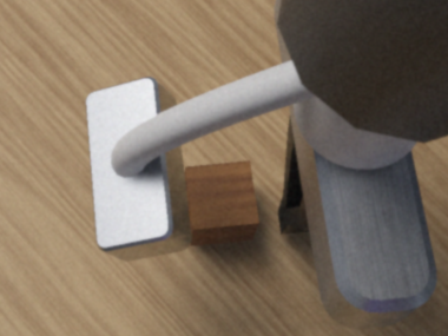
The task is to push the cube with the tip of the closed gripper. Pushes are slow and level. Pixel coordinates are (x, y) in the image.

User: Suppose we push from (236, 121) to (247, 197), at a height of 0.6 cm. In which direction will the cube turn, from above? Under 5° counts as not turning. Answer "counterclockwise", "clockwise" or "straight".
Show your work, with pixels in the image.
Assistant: In the image, it goes mostly down.
The center of mass is at (219, 204). Projected to the push's height, it's at (218, 209).
The push's line passes right of the center of mass.
Pushing down, right of the center of mass, turns it clockwise.
Answer: clockwise
